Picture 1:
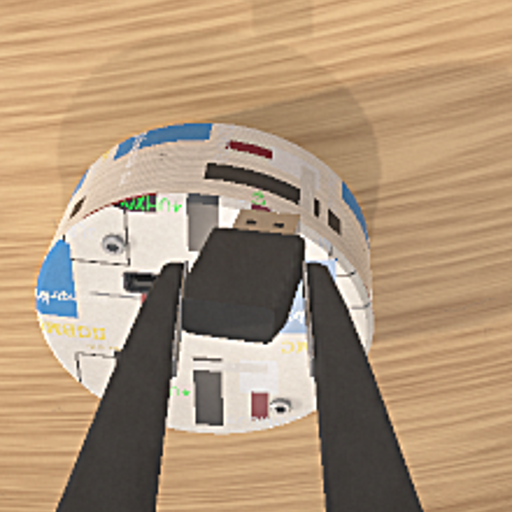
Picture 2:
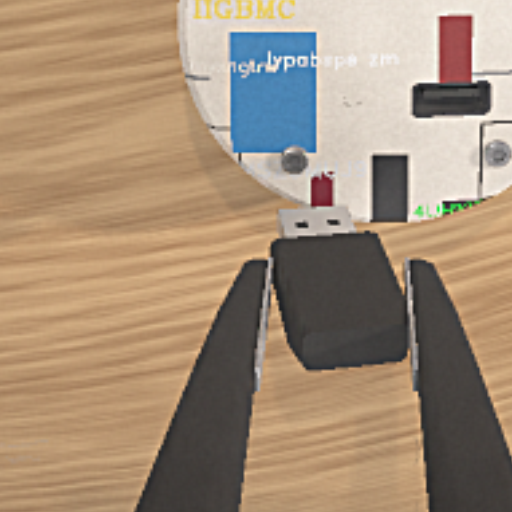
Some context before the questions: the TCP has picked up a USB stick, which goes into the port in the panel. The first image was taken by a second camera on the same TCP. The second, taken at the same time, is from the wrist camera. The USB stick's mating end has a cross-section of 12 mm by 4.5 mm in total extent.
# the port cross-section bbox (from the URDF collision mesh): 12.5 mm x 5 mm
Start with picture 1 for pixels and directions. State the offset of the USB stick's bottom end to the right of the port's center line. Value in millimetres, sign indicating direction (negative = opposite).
20
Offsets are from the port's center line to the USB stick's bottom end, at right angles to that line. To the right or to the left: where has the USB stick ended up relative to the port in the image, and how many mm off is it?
To the right, 20 mm
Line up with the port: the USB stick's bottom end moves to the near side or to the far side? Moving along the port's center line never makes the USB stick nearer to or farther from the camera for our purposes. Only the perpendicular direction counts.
Far side
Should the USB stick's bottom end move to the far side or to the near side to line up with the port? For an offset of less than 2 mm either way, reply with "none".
Far side
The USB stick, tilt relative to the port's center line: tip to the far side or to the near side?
Far side
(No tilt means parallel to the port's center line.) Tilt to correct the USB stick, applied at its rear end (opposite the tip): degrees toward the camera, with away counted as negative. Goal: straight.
-7°
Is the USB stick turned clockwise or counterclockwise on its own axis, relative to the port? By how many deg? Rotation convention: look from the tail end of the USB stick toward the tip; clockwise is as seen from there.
0°
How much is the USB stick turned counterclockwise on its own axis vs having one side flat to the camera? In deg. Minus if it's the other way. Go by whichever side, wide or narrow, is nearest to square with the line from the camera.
18
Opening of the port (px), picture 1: (155, 284)
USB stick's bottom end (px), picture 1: (270, 220)
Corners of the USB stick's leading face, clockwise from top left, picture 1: (240, 207), (300, 213), (300, 233), (239, 227)
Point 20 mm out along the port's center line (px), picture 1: (139, 345)
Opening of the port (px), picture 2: (451, 99)
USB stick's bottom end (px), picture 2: (311, 217)
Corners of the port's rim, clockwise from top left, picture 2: (415, 87), (487, 84), (487, 111), (415, 114)
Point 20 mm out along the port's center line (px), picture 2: (471, 138)
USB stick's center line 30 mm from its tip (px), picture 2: (345, 318)
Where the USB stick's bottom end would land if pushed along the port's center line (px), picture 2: (311, 212)
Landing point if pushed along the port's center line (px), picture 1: (270, 214)
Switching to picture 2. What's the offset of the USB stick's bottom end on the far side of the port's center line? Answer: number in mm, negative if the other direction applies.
14
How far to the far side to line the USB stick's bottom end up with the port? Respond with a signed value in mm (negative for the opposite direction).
-14
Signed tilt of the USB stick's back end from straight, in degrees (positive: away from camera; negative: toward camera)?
+9°
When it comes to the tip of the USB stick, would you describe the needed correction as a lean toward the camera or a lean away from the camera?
Away
